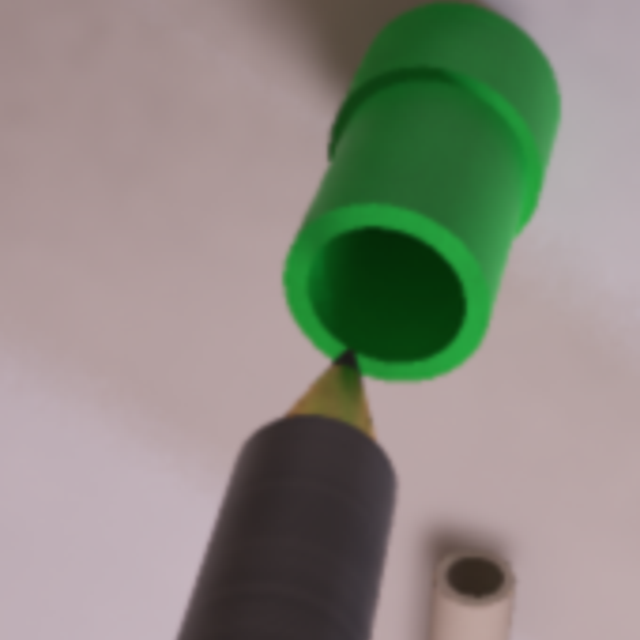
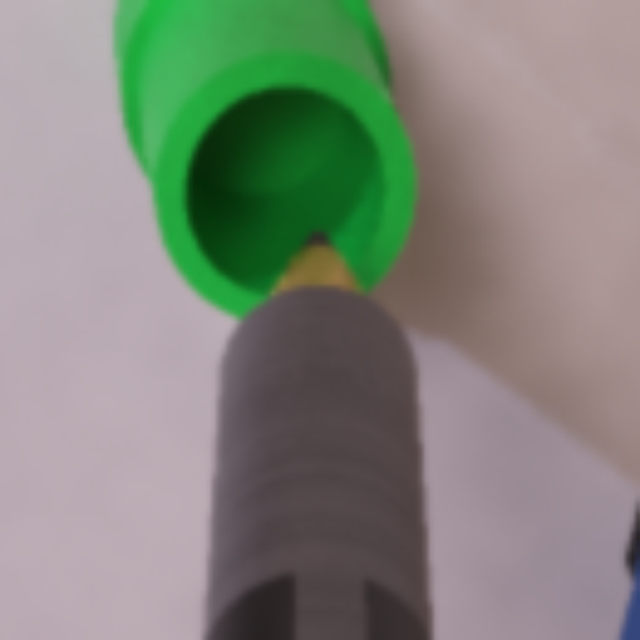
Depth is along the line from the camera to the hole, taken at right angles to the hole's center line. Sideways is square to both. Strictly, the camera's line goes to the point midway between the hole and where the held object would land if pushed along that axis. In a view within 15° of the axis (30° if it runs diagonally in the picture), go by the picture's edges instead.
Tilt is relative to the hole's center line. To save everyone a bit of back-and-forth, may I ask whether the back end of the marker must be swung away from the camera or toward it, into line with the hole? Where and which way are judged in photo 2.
Toward
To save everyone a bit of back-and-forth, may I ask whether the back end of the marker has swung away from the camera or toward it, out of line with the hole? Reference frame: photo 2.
Away
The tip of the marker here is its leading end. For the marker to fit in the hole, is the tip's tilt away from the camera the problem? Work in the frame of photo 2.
No
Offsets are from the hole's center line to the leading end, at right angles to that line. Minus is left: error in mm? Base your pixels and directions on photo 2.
2 mm
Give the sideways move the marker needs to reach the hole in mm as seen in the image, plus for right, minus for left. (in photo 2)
-2 mm
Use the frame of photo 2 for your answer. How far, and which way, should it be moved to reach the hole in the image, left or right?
2 mm left
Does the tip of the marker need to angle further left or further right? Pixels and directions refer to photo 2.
Further left
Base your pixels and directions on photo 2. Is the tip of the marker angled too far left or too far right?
Too far right
